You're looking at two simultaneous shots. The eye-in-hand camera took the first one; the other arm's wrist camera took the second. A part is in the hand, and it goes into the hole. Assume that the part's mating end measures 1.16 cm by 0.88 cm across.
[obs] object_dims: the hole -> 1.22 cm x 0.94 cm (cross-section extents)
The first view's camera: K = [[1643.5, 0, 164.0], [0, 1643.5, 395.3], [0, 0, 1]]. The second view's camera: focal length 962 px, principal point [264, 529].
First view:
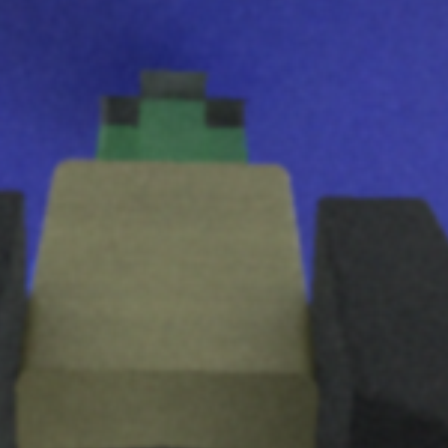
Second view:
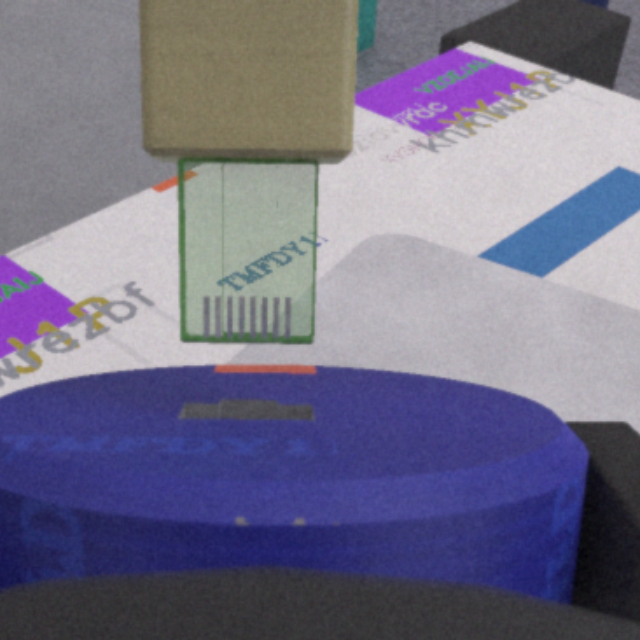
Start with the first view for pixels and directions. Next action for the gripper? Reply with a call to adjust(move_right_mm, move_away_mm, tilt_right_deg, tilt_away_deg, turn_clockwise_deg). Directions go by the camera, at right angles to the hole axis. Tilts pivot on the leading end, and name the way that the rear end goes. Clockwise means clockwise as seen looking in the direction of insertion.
adjust(0.0, 0.0, 0, 0, 0)
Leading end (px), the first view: [171, 165]
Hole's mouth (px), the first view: [172, 137]
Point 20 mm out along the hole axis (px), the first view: [170, 229]
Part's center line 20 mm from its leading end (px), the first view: [169, 265]
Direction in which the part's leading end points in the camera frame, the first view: [0.01, -0.48, 0.88]
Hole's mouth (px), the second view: [247, 411]
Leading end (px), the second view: [248, 339]
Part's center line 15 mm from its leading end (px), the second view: [249, 160]
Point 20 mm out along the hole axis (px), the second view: [248, 180]
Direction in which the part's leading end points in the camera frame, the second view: [-0.01, 0.95, 0.31]
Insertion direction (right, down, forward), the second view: [-0.01, 0.95, 0.31]
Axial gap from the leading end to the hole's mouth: 6.6 mm
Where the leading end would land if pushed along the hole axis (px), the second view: [247, 411]
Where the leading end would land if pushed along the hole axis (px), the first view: [172, 137]
